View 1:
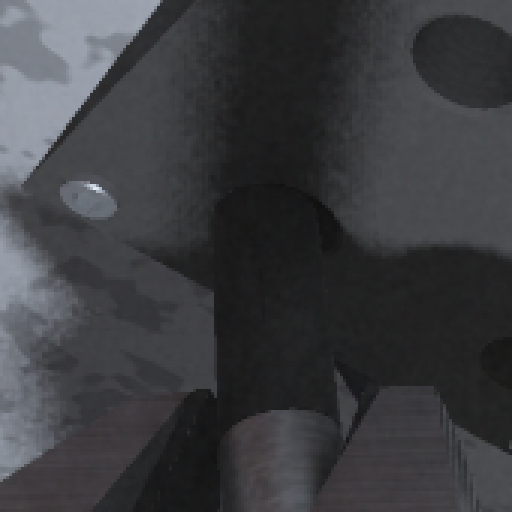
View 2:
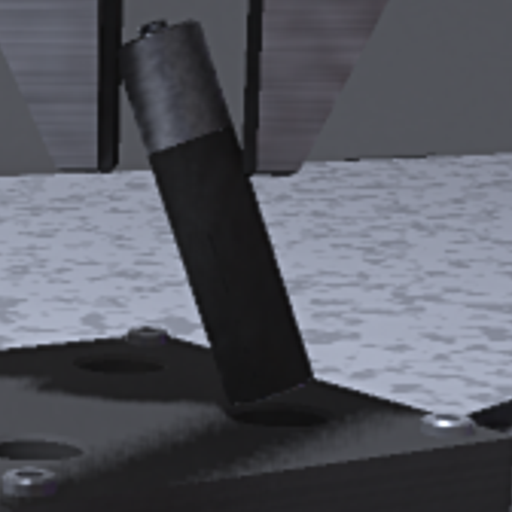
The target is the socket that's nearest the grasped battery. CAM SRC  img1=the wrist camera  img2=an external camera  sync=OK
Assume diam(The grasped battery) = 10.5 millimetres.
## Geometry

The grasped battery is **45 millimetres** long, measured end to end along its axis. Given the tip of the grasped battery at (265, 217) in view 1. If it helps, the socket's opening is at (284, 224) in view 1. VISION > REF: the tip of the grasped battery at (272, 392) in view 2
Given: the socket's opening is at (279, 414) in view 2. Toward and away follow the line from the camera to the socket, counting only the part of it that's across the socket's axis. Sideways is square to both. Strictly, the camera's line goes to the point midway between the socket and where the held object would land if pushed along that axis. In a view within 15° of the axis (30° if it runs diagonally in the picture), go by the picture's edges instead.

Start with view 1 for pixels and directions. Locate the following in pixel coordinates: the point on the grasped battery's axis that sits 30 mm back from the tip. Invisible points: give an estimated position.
(281, 433)
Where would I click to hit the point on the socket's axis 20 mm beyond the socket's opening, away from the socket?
(218, 356)
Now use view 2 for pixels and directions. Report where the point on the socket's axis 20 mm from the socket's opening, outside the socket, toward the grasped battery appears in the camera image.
(287, 249)
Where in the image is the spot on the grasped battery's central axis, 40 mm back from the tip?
(166, 66)
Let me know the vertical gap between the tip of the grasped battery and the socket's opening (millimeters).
3.8 mm
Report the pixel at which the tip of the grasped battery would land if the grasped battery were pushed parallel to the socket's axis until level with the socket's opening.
(270, 423)
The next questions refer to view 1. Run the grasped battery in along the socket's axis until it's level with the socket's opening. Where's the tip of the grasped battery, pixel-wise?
(276, 194)
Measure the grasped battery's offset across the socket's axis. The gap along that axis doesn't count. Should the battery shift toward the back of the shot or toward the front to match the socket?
Toward the back
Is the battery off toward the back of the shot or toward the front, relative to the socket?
Toward the front
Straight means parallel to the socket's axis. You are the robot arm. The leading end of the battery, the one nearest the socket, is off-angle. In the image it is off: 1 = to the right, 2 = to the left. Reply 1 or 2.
2
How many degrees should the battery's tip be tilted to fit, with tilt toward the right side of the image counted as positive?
19°
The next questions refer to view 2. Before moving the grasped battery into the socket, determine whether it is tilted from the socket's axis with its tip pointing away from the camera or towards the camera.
towards
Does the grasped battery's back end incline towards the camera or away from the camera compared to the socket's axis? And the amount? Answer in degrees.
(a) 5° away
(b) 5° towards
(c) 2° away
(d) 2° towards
a
